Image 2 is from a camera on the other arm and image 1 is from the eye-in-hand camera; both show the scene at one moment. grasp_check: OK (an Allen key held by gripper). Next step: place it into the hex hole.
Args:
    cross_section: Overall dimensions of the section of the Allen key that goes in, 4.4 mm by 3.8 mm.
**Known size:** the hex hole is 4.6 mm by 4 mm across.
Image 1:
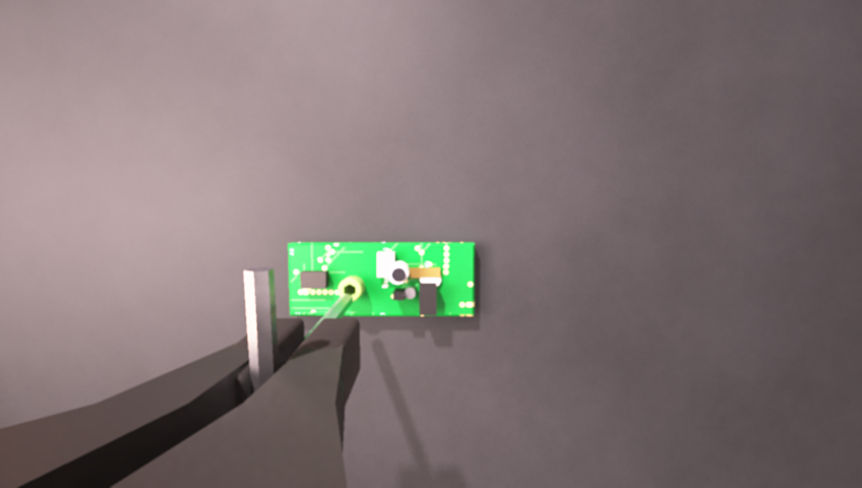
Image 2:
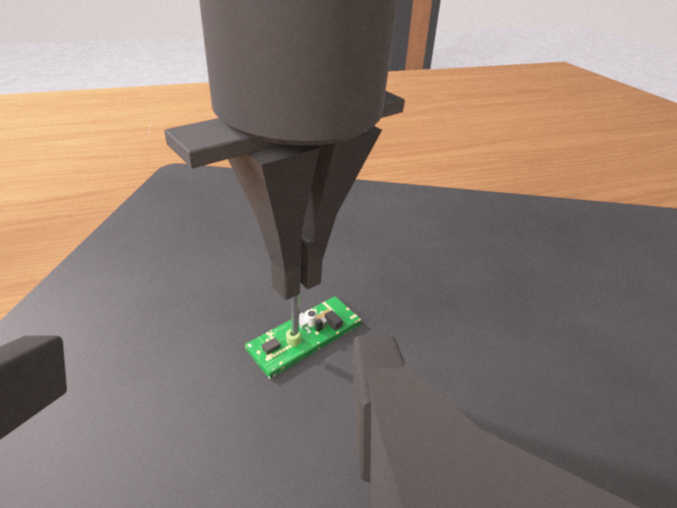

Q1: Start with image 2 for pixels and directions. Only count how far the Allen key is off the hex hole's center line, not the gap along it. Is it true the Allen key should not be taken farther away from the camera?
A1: No
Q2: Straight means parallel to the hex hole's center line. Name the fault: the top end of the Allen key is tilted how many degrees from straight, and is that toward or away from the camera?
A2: 2.1 degrees toward the camera
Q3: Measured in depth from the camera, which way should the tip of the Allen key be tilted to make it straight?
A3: Toward the camera
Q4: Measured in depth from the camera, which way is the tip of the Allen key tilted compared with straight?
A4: Away from the camera
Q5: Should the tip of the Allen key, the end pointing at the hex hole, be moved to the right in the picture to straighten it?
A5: Yes
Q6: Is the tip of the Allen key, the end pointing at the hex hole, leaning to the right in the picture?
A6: No
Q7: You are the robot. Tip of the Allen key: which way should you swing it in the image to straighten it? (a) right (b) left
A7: a
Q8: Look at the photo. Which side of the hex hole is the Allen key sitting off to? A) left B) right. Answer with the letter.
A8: B
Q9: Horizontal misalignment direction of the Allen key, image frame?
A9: right
